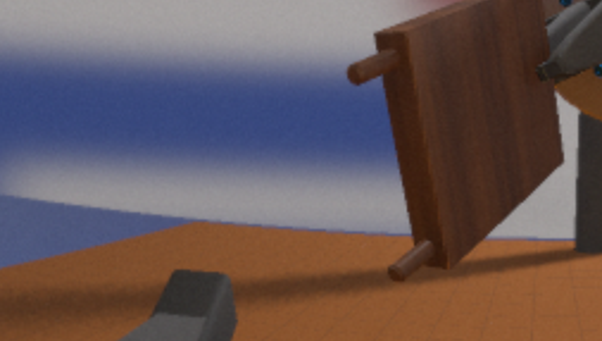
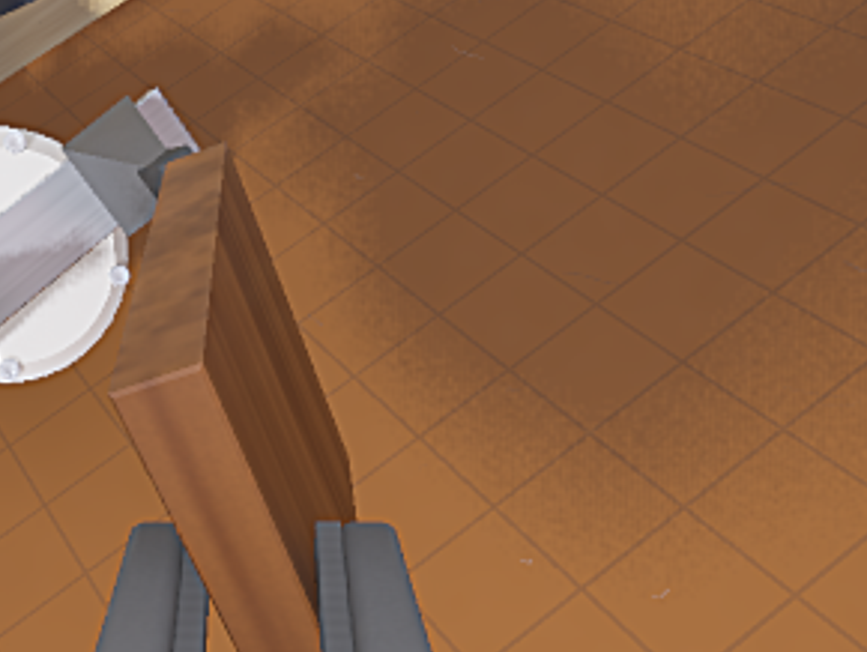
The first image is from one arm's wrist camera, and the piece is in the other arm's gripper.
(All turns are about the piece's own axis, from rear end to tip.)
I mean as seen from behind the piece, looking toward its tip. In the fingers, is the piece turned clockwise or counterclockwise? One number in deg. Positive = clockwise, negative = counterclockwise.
-20
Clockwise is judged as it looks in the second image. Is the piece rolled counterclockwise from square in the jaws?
yes
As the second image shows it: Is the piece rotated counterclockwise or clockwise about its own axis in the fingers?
counterclockwise
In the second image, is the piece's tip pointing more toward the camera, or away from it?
away
